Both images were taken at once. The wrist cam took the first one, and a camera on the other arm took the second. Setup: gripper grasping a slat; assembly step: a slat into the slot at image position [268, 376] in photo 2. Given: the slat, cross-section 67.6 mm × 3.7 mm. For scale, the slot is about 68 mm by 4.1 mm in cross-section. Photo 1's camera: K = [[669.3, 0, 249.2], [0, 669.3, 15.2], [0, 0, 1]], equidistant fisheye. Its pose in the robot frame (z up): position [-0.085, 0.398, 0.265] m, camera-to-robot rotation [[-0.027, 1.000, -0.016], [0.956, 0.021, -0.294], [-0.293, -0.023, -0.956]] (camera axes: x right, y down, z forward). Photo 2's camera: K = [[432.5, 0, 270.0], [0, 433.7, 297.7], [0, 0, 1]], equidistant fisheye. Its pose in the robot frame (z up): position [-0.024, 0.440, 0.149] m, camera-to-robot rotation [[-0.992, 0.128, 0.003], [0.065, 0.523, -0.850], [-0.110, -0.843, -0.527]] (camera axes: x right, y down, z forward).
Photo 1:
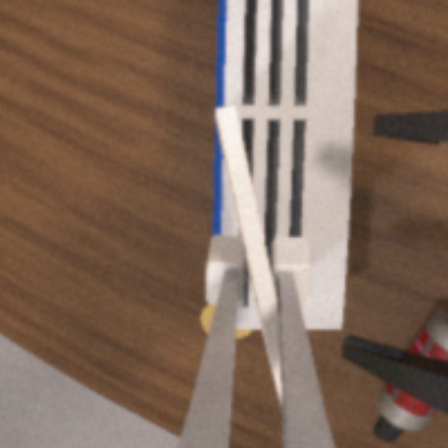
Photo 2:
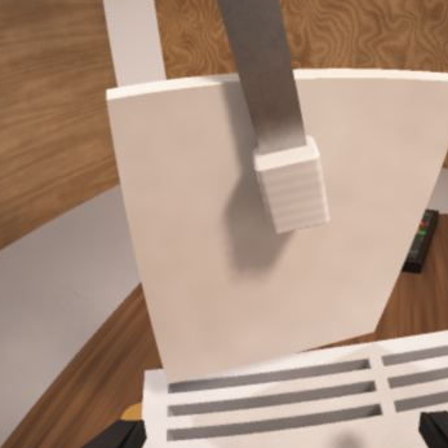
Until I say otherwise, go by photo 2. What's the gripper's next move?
Tilt the slat's back end 9° to the left and 2° away from the viewer, pivoting on its leading end. Twist it 13° clockwise, as seen from its back end. Move the slat 3 mm to the left and 1 mm toward the viewer. Then guide it straight in.

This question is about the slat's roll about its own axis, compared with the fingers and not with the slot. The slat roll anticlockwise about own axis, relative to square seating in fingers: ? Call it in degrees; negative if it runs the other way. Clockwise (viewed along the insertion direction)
14
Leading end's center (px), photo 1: (242, 217)
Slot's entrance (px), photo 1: (245, 217)
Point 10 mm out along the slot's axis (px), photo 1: (245, 225)
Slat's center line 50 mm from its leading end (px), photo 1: (251, 244)
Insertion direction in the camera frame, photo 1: [-0.01, 0.02, 1.00]
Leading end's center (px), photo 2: (275, 352)
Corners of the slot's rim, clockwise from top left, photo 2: (168, 382), (368, 357), (370, 367), (167, 393)
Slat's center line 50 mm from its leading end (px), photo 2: (293, 230)
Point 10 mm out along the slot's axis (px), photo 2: (265, 360)
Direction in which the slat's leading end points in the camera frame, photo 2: [-0.07, 0.63, 0.78]
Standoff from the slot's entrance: 12 mm
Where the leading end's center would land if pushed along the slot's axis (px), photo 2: (277, 373)
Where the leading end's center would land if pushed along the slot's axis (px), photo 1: (242, 207)
